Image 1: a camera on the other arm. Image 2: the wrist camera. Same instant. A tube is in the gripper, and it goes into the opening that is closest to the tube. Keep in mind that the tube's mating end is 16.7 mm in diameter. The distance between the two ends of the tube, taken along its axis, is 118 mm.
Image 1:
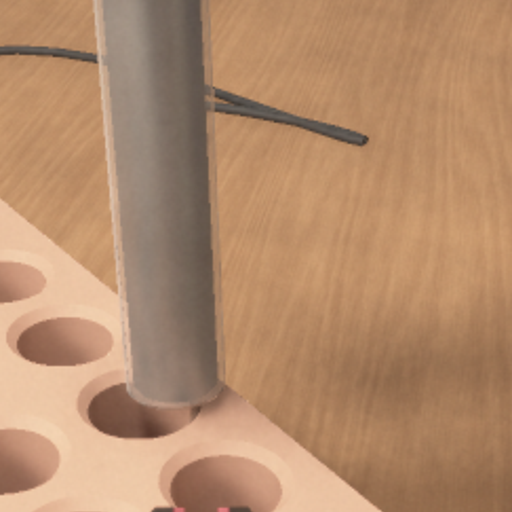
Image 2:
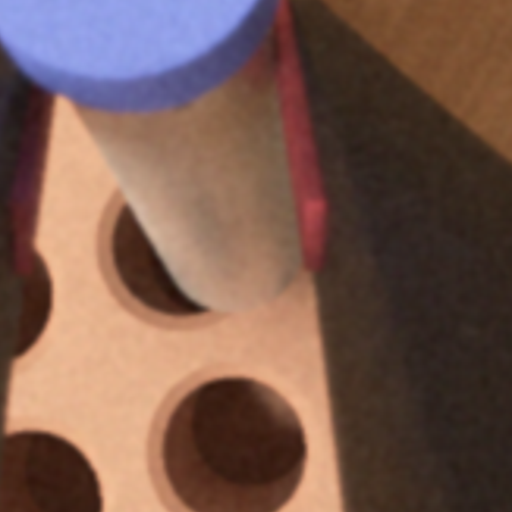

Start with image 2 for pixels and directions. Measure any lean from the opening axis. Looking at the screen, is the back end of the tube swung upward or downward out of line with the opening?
upward
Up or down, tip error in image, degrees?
Down 8°
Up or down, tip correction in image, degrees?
Up 8°
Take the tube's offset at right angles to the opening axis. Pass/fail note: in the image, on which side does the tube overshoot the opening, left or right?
Right
